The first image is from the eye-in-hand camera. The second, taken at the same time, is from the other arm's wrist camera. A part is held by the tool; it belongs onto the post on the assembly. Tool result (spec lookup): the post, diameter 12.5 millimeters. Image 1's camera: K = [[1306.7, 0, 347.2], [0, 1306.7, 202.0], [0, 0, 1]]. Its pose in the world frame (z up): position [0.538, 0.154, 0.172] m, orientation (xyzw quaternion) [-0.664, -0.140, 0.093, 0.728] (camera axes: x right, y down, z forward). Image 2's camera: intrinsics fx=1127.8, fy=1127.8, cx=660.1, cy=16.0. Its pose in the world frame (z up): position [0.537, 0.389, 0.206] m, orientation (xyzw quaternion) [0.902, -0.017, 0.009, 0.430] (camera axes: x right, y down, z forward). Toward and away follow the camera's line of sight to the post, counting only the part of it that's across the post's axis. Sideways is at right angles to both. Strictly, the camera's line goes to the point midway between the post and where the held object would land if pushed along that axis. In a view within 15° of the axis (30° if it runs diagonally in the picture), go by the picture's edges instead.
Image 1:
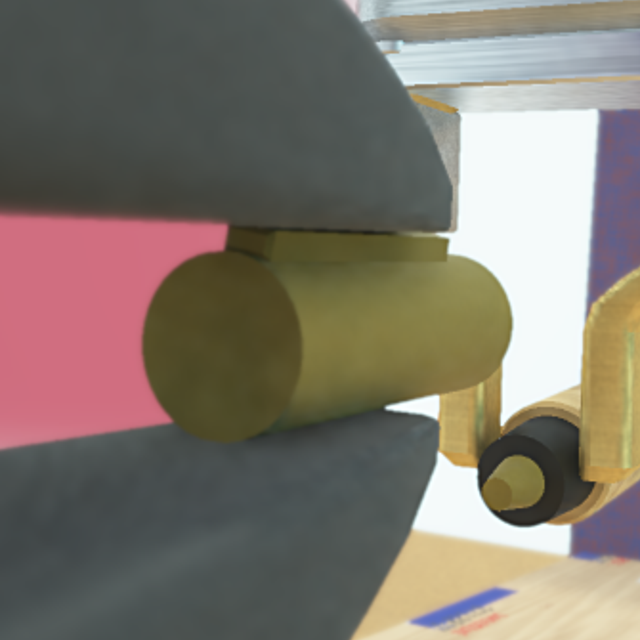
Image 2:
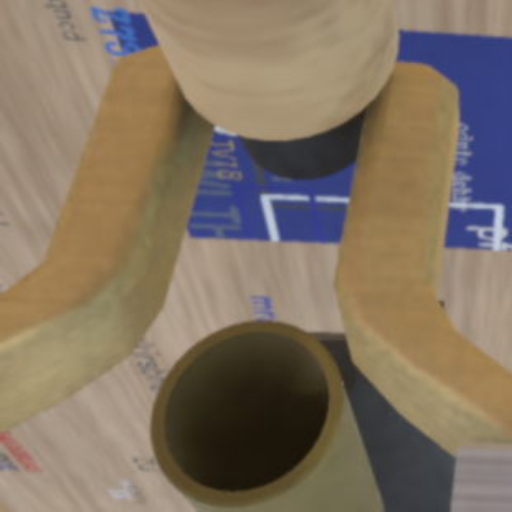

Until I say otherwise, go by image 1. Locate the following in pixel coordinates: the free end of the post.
(497, 494)
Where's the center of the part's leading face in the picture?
(449, 321)
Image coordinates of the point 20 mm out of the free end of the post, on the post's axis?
(426, 534)
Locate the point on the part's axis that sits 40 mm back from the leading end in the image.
(265, 341)
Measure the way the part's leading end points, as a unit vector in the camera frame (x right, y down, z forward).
[0.46, 0.04, 0.89]
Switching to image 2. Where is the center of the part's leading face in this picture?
(247, 408)
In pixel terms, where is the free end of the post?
(322, 157)
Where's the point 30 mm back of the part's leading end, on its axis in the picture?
(297, 492)
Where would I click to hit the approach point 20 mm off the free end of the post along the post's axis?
(346, 241)
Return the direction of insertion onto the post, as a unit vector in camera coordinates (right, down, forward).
[0.12, -0.54, -0.83]
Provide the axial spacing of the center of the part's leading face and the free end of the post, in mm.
6.2 mm
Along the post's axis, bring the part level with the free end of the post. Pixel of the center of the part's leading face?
(233, 388)
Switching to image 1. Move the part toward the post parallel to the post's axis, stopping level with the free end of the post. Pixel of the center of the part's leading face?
(470, 317)
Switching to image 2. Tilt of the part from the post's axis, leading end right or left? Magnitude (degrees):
right, 1°
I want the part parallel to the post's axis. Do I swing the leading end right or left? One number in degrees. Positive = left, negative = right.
+1
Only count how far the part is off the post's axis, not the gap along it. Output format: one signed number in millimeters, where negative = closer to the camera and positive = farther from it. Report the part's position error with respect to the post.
-15.4
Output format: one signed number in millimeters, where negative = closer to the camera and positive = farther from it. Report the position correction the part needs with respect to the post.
15.4
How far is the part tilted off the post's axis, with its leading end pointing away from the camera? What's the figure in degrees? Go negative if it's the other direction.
+2
